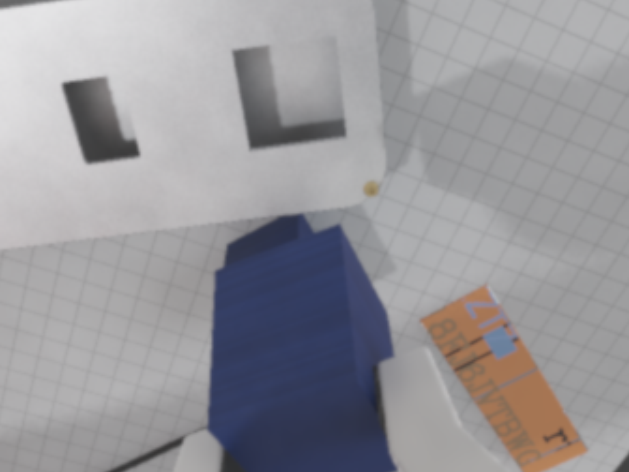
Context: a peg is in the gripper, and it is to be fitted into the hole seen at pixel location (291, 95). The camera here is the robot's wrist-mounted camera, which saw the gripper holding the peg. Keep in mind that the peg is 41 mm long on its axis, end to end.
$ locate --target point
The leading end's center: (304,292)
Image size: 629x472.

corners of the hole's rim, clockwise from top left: (231,50), (336,35), (347,138), (249,151)
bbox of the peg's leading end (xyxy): [214, 223, 387, 351]
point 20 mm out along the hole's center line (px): (290,118)
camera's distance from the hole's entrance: 23.3 cm
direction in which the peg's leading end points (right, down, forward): [-0.05, -0.74, 0.67]
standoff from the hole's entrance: 75.3 mm
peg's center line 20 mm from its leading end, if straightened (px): (304,343)
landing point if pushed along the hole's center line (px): (303,164)

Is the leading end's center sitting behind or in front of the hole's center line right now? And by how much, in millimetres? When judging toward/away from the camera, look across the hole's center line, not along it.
19.9 mm behind

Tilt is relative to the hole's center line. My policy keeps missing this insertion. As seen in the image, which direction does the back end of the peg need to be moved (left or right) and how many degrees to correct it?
Left, 3 degrees

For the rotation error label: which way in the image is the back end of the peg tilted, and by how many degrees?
Right, 3°

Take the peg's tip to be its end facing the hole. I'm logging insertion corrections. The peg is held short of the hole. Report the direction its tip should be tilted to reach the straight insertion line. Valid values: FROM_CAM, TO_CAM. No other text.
FROM_CAM

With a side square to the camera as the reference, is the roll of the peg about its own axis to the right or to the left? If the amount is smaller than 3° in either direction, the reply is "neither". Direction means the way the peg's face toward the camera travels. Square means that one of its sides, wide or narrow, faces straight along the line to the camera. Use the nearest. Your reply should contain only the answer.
left

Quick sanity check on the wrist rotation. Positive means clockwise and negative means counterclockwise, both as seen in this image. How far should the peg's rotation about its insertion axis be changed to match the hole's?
17°

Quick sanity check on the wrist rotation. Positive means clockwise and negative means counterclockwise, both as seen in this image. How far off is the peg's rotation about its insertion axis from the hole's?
-17°
